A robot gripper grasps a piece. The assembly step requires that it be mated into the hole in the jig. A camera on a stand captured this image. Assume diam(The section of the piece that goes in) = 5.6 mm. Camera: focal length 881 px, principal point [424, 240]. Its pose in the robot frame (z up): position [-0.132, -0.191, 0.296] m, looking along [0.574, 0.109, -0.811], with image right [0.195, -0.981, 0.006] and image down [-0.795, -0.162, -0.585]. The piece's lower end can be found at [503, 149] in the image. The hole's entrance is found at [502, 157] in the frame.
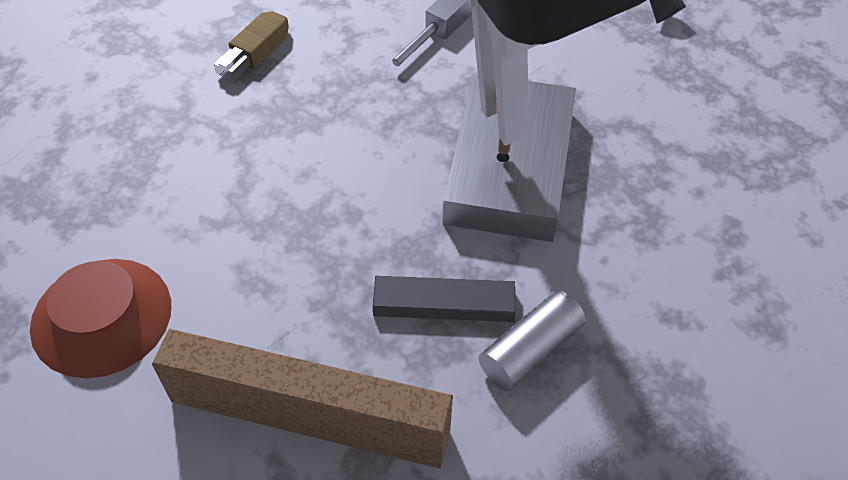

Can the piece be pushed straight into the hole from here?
Yes. It's lined up and straight, so guide it straight in.
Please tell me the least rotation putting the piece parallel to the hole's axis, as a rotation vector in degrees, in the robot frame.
[0, 0, 0]
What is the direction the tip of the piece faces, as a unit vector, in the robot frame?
[0.00, 0.00, -1.00]
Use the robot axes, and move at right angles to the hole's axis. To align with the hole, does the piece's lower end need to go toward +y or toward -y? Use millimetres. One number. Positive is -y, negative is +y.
0
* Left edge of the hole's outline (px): [496, 156]
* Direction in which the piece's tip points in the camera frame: [-0.01, 0.58, 0.81]
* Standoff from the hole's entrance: 5 mm
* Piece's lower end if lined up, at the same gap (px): [503, 149]
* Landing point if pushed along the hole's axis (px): [503, 157]
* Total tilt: 0°
